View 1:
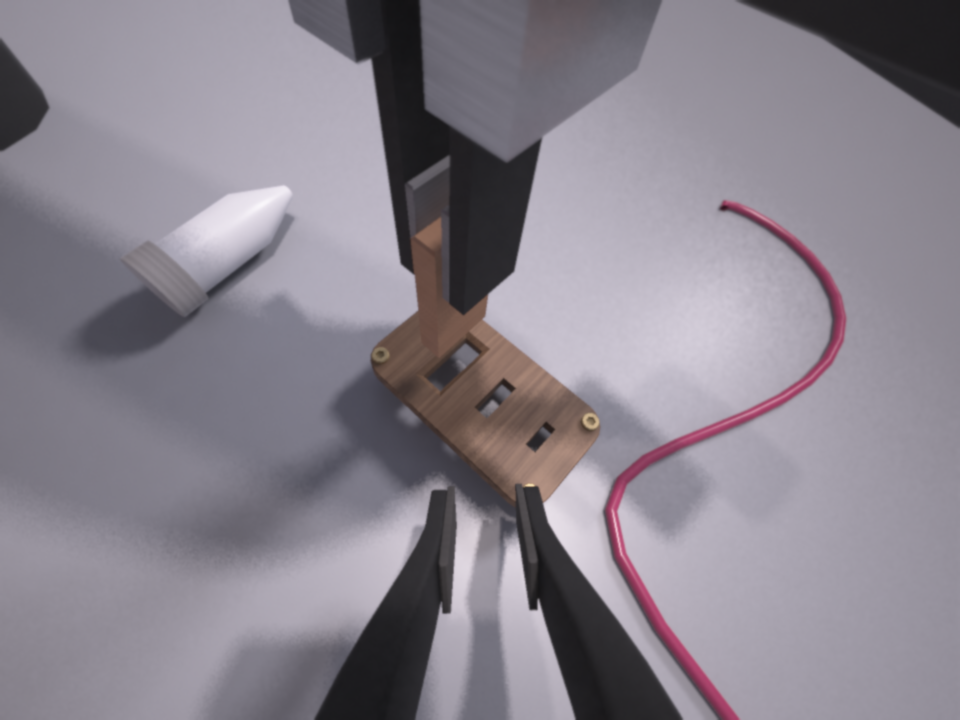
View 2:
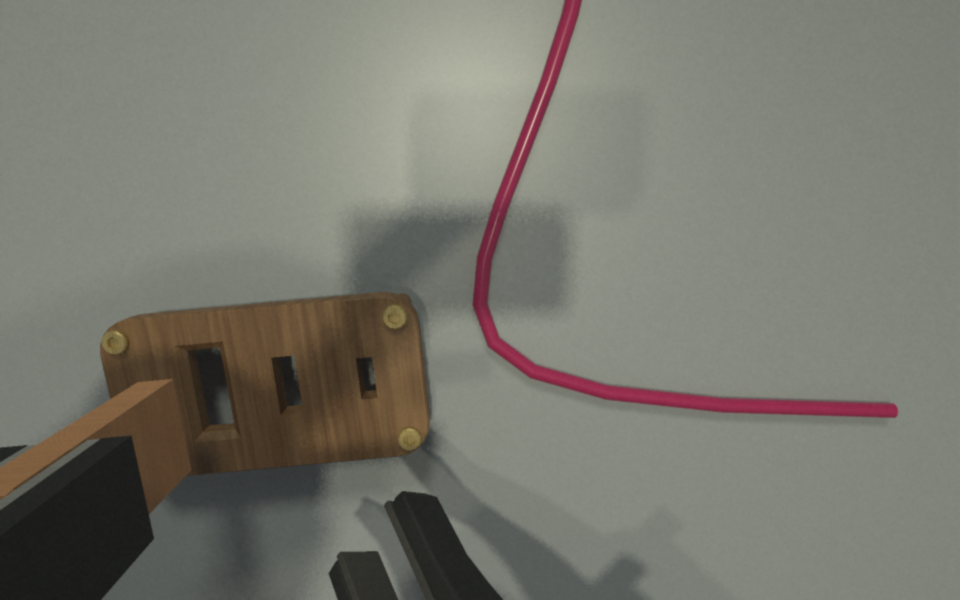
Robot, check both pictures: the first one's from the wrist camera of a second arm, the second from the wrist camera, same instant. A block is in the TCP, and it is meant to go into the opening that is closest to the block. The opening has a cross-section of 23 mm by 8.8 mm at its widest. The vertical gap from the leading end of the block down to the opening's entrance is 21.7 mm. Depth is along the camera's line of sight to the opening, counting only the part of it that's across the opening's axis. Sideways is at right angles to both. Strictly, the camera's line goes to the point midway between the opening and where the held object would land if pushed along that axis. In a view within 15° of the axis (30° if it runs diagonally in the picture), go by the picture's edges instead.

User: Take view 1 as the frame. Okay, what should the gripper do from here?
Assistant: It's lined up and straight, so slide it straight in.
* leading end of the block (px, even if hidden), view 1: (454,330)
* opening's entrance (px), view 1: (453,361)
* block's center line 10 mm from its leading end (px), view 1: (454,314)
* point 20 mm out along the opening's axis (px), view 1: (454,334)
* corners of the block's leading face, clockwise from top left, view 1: (424,344), (468,306), (482,317), (438,356)
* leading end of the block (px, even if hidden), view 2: (166,425)
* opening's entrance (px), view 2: (208,392)
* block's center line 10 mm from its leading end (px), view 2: (143,444)
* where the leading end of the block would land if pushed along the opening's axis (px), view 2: (207,392)
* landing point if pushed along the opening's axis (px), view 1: (453,360)
